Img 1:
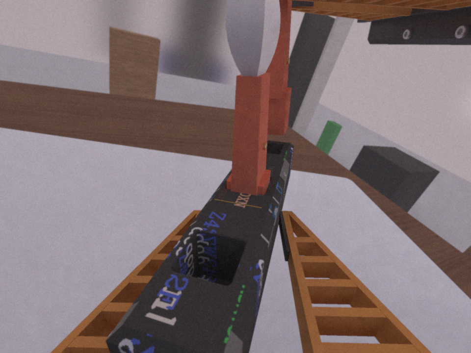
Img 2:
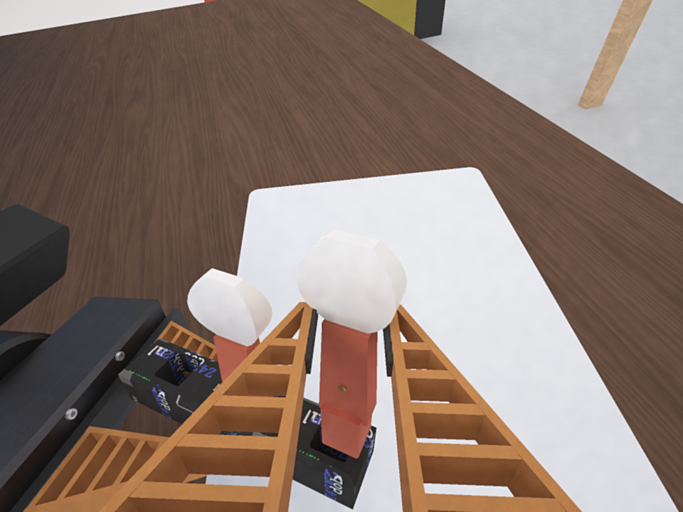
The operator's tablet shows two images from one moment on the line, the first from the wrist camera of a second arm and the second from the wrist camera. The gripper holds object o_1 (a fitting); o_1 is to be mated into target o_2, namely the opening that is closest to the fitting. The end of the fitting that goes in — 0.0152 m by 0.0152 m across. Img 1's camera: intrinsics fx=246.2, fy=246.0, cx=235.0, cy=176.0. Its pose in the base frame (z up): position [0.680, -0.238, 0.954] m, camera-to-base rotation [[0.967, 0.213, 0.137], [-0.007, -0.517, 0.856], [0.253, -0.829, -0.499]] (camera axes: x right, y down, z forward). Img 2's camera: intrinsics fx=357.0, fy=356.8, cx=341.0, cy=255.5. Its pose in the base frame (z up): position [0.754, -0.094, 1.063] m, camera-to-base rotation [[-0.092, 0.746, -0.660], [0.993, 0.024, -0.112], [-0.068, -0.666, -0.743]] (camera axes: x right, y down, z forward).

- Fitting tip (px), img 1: (272, 130)
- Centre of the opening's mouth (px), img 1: (267, 147)
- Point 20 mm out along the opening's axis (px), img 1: (270, 111)
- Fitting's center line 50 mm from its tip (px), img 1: (279, 26)
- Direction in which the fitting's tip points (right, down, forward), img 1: [0.01, 0.88, 0.48]
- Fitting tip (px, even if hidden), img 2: (347, 434)
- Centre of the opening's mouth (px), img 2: (334, 436)
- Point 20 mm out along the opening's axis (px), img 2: (335, 408)
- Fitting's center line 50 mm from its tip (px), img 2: (349, 345)
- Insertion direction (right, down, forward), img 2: [-0.02, 0.82, 0.57]
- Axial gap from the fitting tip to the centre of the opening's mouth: 8.3 mm
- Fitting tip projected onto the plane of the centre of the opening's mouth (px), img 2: (346, 445)
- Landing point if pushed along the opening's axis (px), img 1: (271, 144)
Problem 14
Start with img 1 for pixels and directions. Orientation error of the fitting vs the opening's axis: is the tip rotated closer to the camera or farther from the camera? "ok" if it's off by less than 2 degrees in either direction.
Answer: ok
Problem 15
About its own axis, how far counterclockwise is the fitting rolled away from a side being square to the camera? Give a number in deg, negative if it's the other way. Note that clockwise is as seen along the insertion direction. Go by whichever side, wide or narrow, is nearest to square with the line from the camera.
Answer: -9
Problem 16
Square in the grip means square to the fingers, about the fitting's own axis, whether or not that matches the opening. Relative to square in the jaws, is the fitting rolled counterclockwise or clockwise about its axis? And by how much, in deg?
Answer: Clockwise, 22 degrees
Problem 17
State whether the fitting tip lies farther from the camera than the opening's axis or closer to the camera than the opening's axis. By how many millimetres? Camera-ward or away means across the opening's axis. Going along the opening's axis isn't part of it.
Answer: Farther, 5.5 mm
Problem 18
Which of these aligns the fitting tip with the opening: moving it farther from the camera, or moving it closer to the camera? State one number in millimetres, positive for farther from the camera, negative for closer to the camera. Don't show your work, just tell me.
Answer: -5.5
